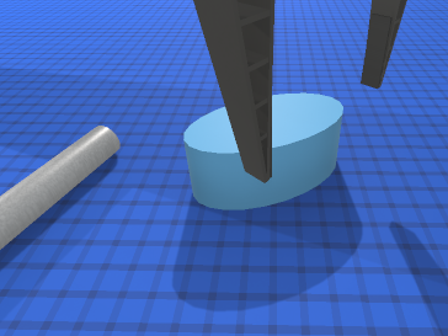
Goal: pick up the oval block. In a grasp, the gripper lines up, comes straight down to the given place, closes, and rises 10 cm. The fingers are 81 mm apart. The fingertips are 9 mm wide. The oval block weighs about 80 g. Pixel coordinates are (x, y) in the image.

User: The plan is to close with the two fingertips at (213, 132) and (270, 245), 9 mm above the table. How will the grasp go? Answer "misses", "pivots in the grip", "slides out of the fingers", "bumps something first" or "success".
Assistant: success
